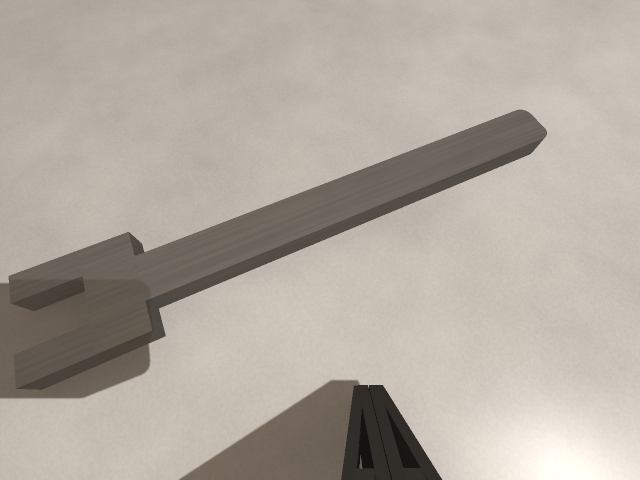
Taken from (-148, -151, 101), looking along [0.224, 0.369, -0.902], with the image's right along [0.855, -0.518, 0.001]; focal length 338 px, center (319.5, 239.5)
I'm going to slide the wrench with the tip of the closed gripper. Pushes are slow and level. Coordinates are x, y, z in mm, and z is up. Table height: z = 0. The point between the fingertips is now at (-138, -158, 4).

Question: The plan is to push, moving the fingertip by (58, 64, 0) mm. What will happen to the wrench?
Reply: It slides, and turns counterclockwise by about 15° (seen from above).
